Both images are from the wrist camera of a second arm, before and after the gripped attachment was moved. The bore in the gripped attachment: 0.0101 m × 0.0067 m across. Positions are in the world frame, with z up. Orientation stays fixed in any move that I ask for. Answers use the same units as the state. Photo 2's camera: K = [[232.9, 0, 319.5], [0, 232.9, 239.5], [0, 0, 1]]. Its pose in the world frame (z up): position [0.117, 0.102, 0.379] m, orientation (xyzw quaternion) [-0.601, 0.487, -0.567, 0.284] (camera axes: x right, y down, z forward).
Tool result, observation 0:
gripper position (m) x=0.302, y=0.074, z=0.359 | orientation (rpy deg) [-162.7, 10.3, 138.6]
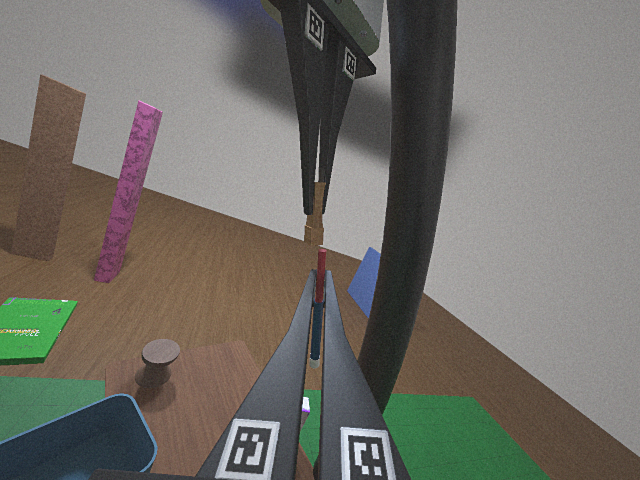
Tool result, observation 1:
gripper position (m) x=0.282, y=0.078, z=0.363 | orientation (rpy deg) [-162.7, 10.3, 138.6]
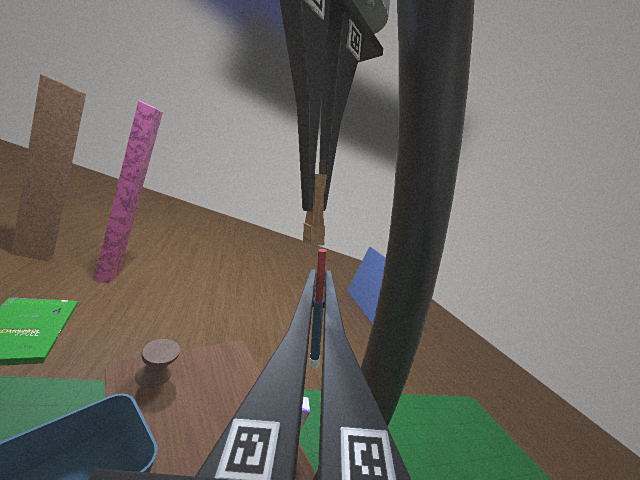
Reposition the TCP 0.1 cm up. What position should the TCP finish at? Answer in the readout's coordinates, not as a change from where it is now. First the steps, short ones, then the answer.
Now at x=0.282, y=0.078, z=0.363
Move by x=0.000, y=0.000, z=0.001
x: 0.282 + 0.000 = 0.282
y: 0.078 + 0.000 = 0.078
z: 0.363 + 0.001 = 0.364
So: x=0.282, y=0.078, z=0.364
